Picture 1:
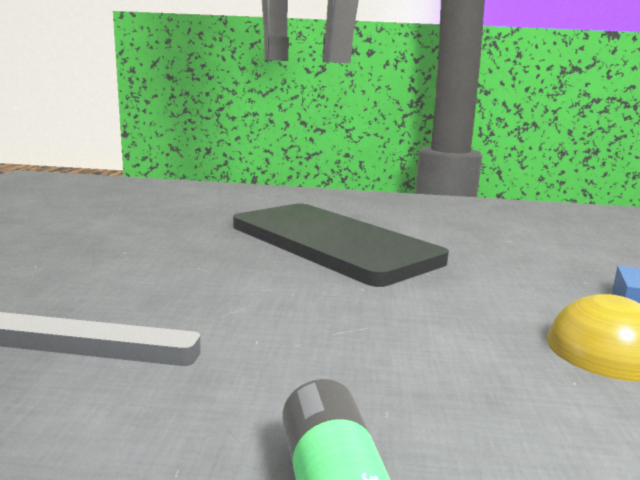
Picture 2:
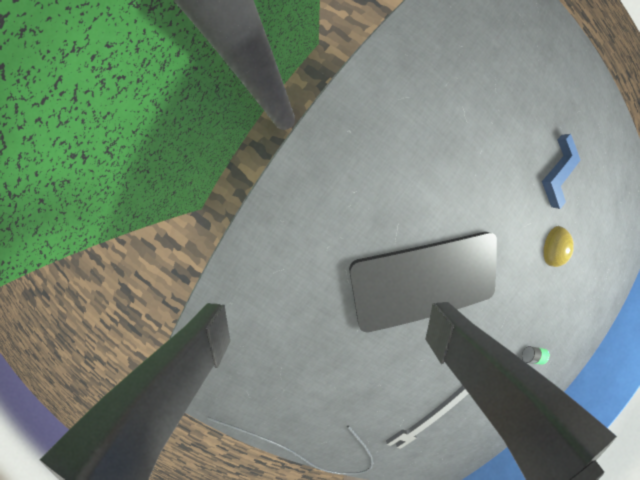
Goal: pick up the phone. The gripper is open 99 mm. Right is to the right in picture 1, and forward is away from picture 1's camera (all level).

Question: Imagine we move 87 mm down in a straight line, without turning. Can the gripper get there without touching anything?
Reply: Yes.
